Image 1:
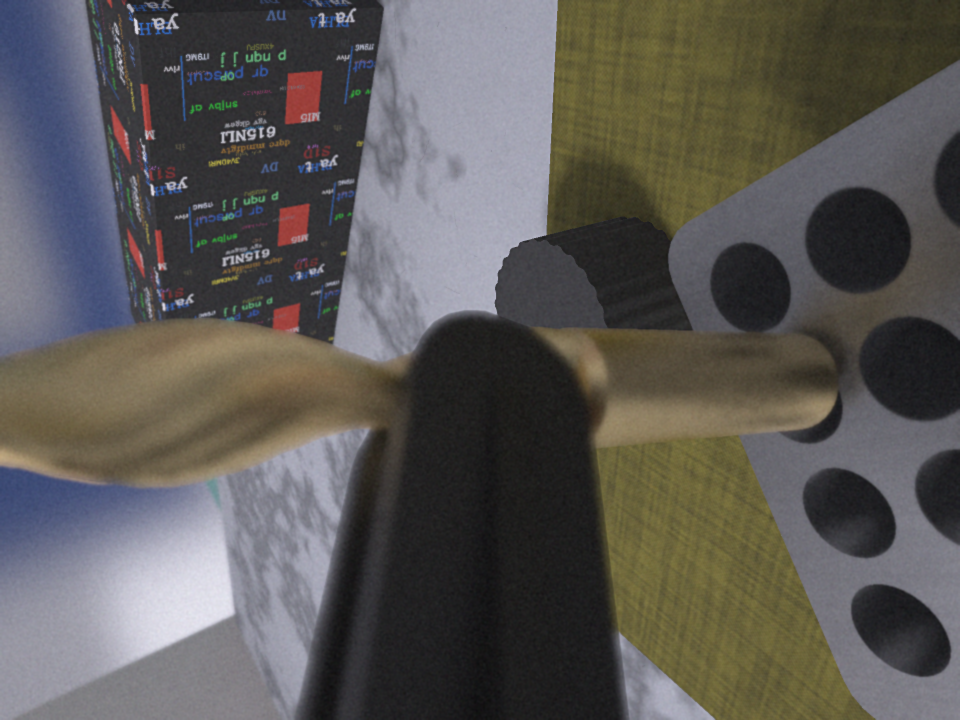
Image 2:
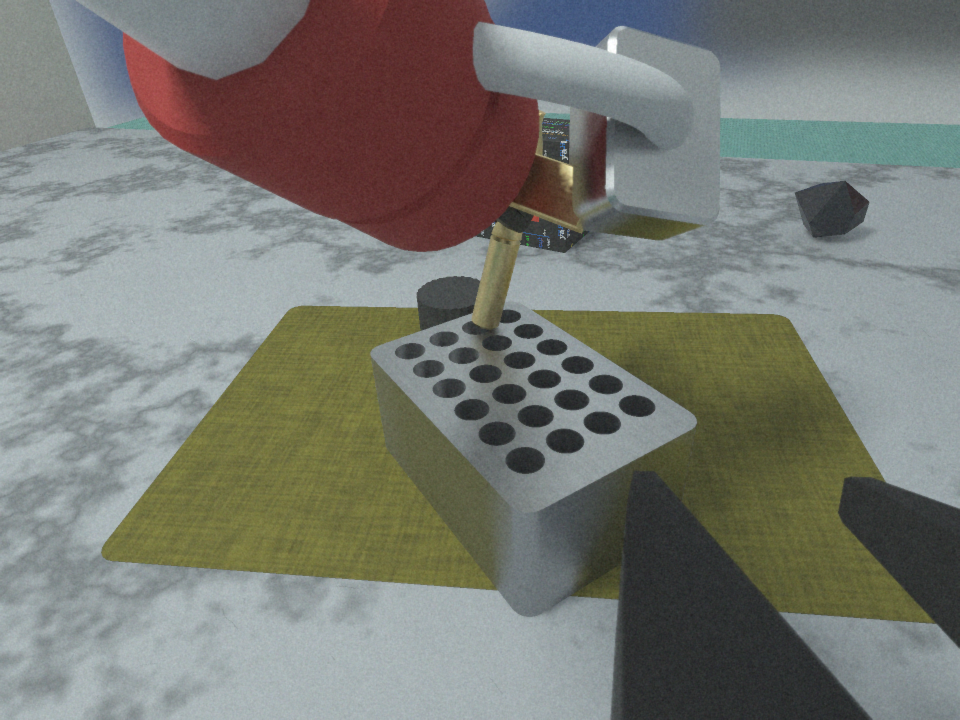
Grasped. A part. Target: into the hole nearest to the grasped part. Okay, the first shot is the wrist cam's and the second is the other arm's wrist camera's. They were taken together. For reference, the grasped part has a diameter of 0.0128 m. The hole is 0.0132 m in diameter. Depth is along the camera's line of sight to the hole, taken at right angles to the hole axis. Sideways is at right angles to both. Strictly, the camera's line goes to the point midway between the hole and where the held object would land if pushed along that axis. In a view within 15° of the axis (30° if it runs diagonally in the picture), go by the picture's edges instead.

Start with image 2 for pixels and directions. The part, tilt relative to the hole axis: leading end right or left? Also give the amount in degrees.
left, 15.3°
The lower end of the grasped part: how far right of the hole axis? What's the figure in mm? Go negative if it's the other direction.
3.8
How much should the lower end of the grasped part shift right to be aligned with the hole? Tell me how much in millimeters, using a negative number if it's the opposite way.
-3.8
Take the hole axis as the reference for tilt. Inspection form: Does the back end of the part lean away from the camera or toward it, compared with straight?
The back end leans 4.8° away from the camera.
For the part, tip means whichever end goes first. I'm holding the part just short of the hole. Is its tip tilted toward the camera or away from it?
Toward the camera.
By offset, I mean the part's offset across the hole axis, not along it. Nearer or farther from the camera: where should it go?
farther
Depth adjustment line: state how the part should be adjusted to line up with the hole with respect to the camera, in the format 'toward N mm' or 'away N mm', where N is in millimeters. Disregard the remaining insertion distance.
away 1.3 mm
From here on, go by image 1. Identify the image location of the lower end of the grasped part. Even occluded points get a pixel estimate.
(798, 381)
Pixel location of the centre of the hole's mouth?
(797, 399)
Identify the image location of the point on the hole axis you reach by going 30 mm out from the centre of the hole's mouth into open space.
(650, 477)
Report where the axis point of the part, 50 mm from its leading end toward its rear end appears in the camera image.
(488, 391)
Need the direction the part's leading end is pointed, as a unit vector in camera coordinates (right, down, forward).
[0.84, 0.00, 0.54]
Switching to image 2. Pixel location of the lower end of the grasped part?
(484, 324)
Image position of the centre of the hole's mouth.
(476, 327)
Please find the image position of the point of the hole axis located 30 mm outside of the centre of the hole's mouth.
(472, 266)
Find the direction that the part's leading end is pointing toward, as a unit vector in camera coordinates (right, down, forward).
[-0.22, 0.86, 0.46]
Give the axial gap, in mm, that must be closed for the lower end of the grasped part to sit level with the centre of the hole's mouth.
2.1 mm
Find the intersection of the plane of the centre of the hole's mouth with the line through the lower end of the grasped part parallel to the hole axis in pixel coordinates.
(484, 328)
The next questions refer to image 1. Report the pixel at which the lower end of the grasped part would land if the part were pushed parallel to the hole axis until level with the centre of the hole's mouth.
(807, 376)
